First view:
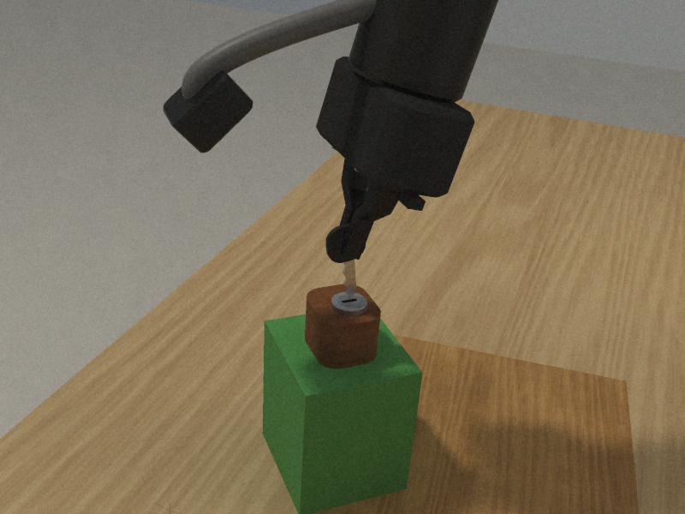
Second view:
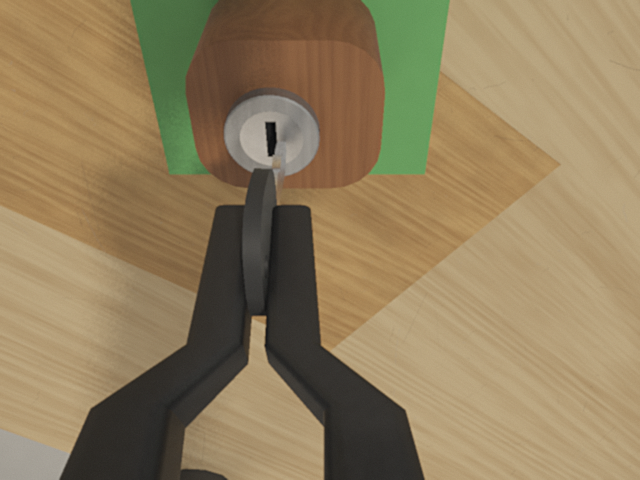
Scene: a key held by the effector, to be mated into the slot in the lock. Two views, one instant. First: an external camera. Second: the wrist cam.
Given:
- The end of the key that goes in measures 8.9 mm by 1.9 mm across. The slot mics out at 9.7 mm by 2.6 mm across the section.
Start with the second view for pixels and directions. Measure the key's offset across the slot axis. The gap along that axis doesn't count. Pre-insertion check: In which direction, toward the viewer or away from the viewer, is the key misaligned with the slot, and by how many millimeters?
Away from the viewer, 0.7 mm
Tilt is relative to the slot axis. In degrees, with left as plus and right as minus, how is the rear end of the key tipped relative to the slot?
+3°
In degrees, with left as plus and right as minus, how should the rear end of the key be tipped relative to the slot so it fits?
-3°
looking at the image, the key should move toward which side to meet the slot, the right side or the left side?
the left side
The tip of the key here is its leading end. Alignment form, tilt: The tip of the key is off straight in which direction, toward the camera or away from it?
The tip is off straight by 8° away from the camera.
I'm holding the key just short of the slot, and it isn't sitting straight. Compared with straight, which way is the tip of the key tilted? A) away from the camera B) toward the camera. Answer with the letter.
A
